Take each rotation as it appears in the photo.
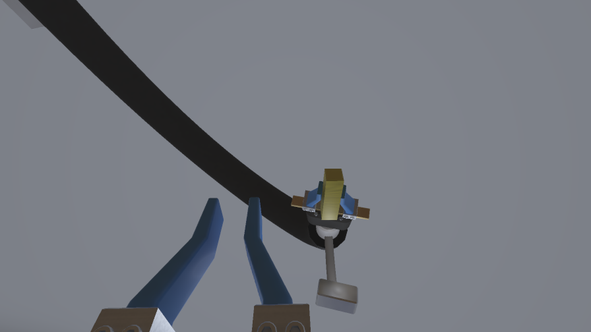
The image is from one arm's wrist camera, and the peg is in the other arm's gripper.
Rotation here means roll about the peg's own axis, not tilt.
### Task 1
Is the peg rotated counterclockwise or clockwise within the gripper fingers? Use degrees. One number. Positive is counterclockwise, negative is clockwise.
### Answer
14

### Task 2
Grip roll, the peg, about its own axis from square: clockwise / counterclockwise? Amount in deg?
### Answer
14° counterclockwise
